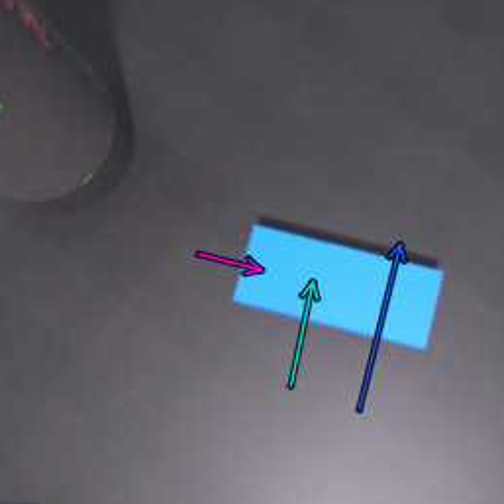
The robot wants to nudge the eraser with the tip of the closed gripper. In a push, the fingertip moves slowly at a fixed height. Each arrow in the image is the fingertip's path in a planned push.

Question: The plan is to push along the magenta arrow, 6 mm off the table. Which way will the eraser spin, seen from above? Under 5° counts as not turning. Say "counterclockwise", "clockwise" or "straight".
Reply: straight
